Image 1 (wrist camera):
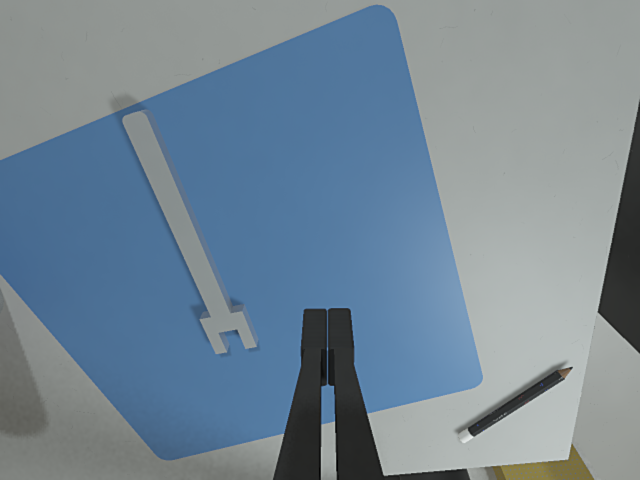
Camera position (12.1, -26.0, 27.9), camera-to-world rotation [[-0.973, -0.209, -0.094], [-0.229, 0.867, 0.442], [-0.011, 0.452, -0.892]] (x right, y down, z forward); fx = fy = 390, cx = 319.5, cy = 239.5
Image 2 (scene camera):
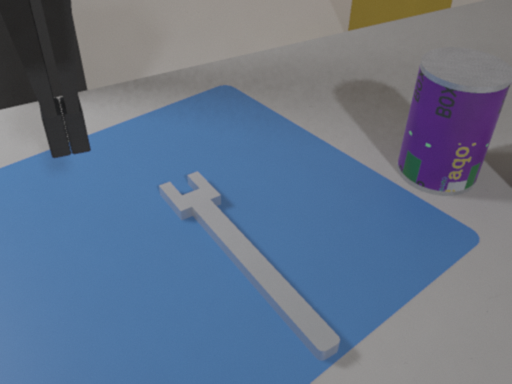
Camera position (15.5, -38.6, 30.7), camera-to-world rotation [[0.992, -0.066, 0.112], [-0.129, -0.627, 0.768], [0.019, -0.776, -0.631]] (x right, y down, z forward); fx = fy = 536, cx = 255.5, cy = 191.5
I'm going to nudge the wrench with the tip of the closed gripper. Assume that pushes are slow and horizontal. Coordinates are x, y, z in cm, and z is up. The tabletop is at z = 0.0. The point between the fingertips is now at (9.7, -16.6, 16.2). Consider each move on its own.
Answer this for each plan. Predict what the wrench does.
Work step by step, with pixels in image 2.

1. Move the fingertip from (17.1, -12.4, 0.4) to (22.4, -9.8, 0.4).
Center of mass: (236, 246)
Path: (223, 286) to (288, 254)
Looking along the push, its line passes 2.9 cm right of the center of mass.
Pushing on the right turns it counterclockwise.
Answer: It slides, and turns counterclockwise by about 25° (seen from above).

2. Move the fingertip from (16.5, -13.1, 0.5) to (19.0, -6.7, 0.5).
Center of mass: (236, 246)
Path: (215, 293) to (241, 229)
Looking along the push, its line passes 0.1 cm left of the center of mass.
That leaves almost no lever to turn it.
Answer: It slides along with almost no turn.

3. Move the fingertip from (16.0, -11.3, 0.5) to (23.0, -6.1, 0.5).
Center of mass: (236, 246)
Path: (208, 275) to (288, 221)
Looking along the push, its line passes 0.8 cm right of the center of mass.
Pushing on the right turns it counterclockwise.
Answer: It slides, and turns counterclockwise by about 35° (seen from above).
